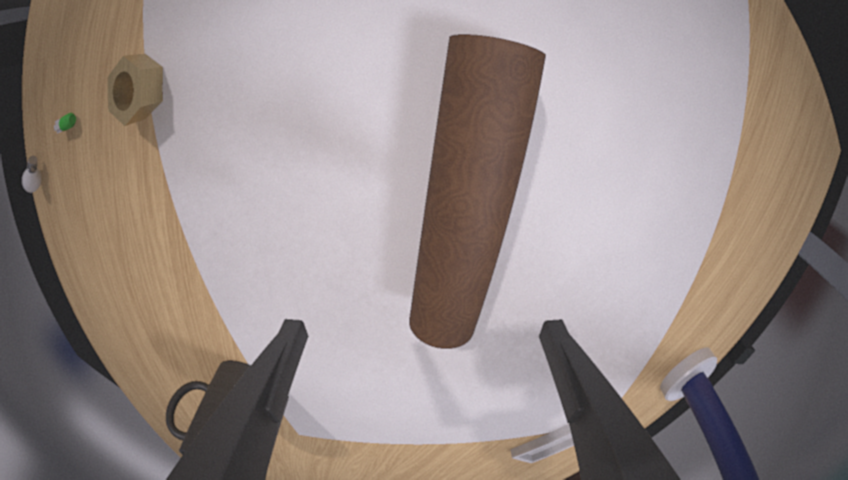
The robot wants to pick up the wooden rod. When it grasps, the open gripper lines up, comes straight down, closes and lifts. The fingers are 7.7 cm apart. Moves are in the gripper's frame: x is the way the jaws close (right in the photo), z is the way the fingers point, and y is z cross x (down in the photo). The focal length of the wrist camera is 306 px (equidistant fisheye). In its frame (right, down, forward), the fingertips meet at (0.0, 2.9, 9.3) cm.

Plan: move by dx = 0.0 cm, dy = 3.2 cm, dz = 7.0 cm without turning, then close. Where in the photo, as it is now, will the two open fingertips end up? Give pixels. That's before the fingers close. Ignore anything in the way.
(356, 278) and (492, 278)

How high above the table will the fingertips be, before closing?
1.7 cm

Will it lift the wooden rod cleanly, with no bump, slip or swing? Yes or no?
Yes
